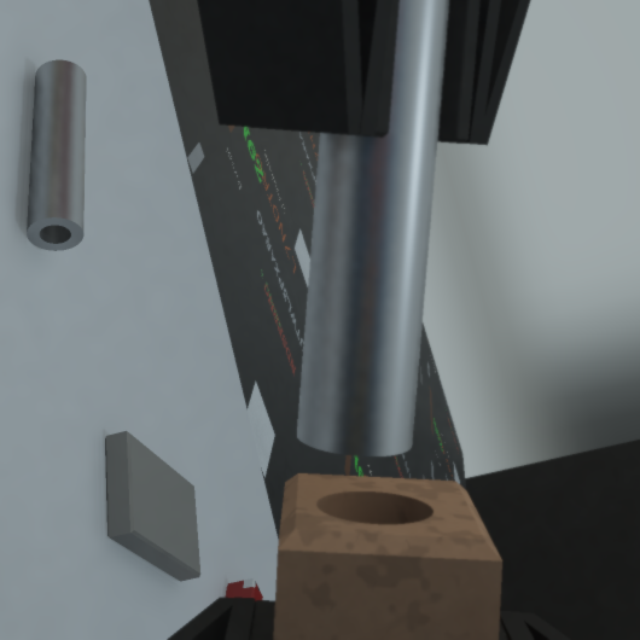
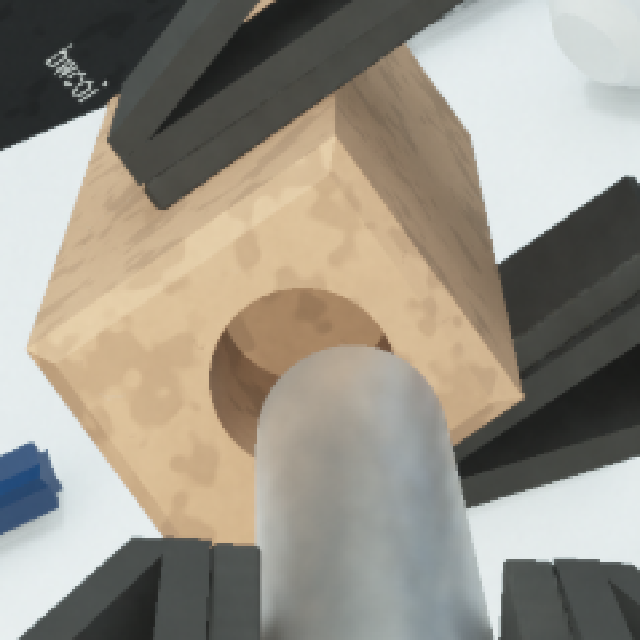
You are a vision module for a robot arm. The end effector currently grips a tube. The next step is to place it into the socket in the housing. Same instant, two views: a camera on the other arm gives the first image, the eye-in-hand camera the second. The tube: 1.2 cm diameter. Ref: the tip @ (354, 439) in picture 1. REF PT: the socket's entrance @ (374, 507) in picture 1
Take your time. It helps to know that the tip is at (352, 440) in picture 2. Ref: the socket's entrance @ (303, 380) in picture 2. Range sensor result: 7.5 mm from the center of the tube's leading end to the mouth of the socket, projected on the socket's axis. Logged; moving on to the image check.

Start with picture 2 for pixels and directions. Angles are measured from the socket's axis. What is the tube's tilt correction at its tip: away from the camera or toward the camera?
The tip needs 3° toward the camera.
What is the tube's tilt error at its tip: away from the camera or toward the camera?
The tip is off by 3° away from the camera.
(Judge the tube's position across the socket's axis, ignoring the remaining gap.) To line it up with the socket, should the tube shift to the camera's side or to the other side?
the camera's side
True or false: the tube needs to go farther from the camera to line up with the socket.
False
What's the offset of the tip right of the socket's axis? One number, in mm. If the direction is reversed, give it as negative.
3.1
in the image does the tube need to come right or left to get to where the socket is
left
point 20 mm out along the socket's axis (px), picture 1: (383, 317)
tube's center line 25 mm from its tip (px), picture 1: (373, 199)
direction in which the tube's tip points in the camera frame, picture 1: [-0.08, 1.00, 0.06]
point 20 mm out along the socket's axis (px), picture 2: (299, 512)
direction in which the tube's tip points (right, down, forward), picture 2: [-0.01, -0.03, 1.00]
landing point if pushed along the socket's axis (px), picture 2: (351, 394)
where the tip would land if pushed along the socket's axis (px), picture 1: (350, 511)
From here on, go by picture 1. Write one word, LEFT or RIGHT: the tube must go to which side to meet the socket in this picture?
RIGHT
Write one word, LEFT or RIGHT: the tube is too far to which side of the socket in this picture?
LEFT
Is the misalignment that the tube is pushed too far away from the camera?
No
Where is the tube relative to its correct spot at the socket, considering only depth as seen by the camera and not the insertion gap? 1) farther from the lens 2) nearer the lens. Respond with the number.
2
